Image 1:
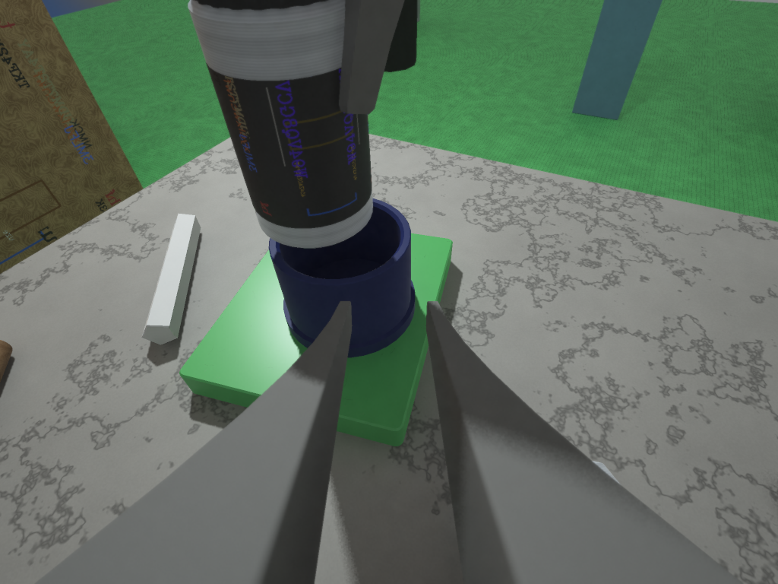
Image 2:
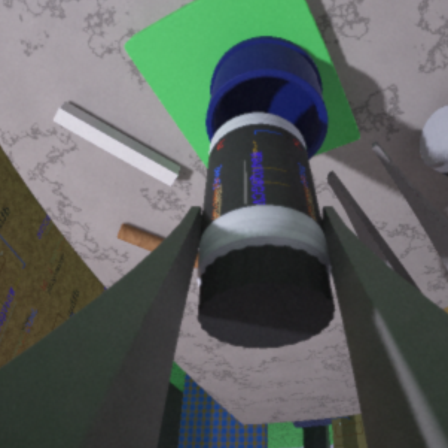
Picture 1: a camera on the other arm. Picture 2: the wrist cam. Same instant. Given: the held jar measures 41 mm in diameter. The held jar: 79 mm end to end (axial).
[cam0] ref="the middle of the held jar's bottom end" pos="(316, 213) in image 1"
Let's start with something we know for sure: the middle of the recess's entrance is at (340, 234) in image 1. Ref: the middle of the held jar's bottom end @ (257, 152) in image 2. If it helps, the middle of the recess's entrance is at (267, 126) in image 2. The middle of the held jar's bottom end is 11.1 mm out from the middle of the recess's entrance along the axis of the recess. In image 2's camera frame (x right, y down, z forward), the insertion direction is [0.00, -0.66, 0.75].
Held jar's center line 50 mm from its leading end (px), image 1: (289, 65)
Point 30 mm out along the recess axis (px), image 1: (329, 162)
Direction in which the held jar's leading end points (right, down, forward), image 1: [0.02, 0.66, 0.75]
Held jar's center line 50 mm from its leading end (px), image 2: (262, 241)
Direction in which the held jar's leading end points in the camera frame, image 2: [-0.04, -0.68, 0.73]
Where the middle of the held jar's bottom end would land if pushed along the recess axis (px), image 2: (257, 138)
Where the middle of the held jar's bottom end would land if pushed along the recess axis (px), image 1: (321, 237)

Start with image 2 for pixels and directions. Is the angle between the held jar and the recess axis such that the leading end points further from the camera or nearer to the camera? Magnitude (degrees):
Nearer, 1°

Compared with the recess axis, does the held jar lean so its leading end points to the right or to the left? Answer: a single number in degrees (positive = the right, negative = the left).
-2

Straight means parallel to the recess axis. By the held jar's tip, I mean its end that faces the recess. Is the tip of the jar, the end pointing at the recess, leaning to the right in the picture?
No

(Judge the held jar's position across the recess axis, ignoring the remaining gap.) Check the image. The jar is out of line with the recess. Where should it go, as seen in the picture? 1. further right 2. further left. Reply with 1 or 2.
1

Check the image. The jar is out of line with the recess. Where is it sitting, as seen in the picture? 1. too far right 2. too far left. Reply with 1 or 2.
2

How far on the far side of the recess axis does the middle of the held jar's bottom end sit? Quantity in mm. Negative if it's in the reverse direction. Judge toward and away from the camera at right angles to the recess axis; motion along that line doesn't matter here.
5.9

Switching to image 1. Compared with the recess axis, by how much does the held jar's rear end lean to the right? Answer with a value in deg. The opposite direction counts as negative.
0

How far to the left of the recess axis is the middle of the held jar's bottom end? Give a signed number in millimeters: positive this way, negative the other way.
7.2

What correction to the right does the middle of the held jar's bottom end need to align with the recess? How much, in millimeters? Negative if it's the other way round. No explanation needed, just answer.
7.2
